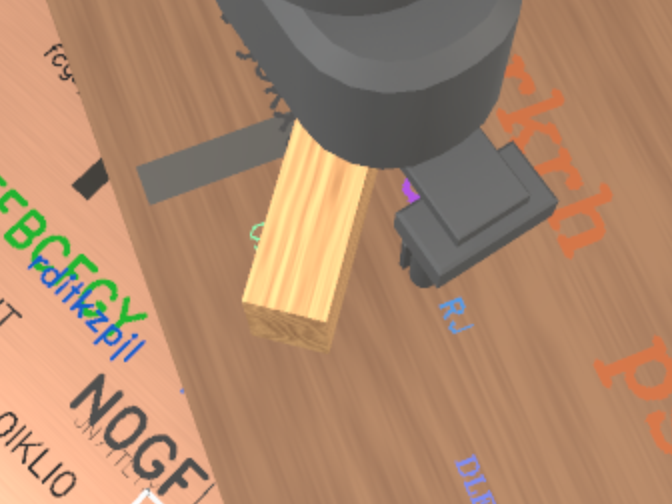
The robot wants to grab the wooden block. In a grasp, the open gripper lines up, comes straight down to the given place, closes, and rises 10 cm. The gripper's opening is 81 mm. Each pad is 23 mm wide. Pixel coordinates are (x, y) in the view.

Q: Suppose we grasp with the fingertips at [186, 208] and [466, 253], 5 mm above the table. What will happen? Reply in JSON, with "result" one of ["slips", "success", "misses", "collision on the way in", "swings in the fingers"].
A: {"result": "success"}
